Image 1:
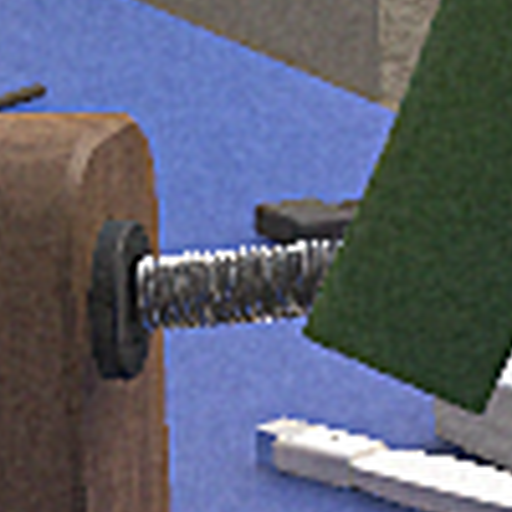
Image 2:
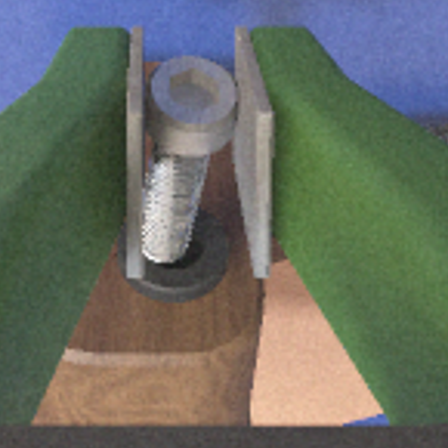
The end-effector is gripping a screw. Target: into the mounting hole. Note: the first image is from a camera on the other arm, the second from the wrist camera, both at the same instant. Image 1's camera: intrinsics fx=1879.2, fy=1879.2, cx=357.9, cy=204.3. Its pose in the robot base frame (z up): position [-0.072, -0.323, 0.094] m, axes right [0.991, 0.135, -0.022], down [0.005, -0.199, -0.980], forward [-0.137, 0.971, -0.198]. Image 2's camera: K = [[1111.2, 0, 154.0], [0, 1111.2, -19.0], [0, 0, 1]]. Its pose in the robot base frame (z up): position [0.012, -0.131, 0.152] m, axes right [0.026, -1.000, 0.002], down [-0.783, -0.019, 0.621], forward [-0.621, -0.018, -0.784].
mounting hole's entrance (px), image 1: [136, 299]
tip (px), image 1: [147, 295]
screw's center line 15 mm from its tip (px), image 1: [283, 282]
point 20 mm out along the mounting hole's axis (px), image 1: [325, 301]
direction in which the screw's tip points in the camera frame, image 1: [-0.97, 0.10, 0.24]
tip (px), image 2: [162, 240]
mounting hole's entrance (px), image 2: [173, 243]
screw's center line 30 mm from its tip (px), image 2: [188, 117]
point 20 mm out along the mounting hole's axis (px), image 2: [178, 150]
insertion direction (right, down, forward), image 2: [-0.03, 0.78, 0.62]
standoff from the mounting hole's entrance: 0.7 mm
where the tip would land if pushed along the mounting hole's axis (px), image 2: [162, 243]
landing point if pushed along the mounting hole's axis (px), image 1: [140, 295]
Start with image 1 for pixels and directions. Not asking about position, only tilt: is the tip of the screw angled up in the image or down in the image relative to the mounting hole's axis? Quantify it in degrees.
down, 6 degrees
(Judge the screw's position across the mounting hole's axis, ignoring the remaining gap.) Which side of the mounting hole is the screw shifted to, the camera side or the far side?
The far side, 1.6 mm.
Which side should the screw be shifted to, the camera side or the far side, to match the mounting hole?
The camera side, 1.6 mm.
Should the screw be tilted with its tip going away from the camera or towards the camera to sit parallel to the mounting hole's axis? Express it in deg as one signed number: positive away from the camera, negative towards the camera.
-6
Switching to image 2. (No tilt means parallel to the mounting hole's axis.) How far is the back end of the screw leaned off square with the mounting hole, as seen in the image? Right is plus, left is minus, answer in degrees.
5°
